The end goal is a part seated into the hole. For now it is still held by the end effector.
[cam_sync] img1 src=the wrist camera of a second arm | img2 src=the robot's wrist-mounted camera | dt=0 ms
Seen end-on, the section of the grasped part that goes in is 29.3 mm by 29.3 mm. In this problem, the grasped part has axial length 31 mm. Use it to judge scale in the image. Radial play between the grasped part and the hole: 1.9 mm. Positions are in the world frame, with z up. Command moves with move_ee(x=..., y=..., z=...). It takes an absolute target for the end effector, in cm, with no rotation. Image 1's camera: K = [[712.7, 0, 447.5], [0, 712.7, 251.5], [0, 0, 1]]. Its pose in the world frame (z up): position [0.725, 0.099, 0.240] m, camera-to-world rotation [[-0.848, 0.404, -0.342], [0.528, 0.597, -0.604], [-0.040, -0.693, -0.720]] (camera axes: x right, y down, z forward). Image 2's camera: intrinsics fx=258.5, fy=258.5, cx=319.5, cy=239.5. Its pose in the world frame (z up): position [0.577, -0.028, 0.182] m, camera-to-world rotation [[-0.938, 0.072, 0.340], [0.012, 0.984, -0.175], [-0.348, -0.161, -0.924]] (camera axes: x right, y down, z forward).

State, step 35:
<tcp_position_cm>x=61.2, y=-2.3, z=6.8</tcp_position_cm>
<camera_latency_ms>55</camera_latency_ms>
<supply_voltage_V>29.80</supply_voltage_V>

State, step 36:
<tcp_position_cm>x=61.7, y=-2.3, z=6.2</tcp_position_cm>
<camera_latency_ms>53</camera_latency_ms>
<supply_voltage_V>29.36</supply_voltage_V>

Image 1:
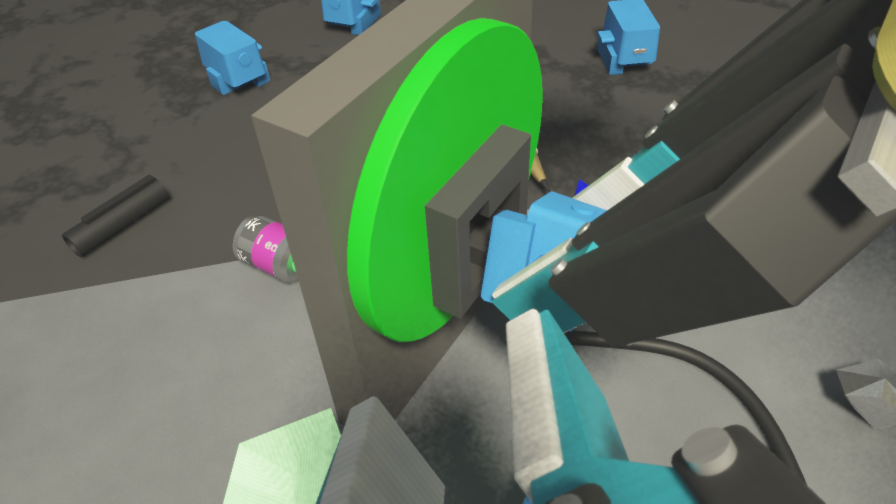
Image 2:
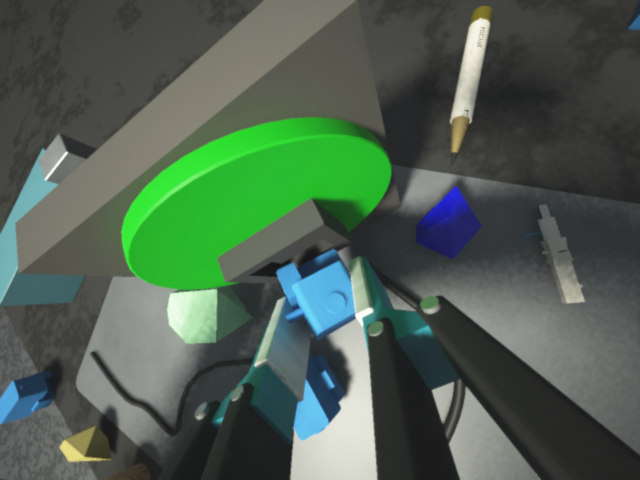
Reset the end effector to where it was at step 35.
move_ee(x=61.2, y=-2.3, z=6.8)
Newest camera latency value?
53 ms
